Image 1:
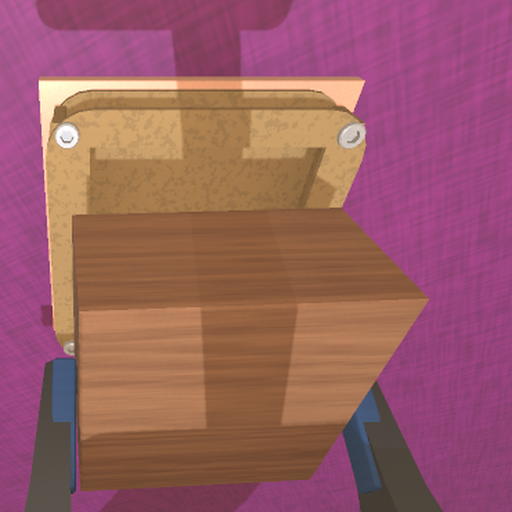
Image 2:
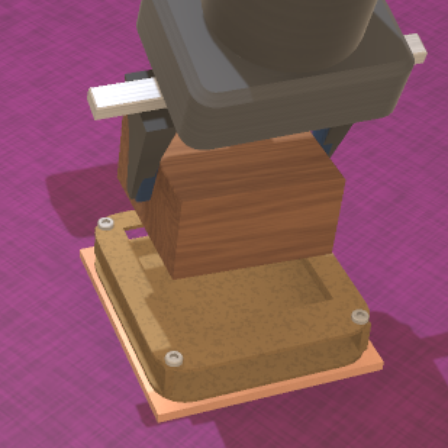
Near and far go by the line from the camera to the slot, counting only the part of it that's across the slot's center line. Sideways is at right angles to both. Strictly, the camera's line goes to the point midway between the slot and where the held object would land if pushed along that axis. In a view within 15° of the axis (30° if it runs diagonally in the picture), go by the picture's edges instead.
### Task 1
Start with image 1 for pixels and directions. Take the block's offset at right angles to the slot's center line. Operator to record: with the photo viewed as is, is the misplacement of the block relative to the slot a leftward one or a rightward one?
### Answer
Leftward
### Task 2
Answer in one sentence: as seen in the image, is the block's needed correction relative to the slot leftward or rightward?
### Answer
Its needed correction is rightward.
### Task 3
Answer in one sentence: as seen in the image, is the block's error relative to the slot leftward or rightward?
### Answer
Its error is leftward.
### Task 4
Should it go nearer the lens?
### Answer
Yes
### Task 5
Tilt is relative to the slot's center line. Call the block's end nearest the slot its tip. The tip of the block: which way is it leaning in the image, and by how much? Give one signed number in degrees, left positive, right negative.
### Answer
3.1°
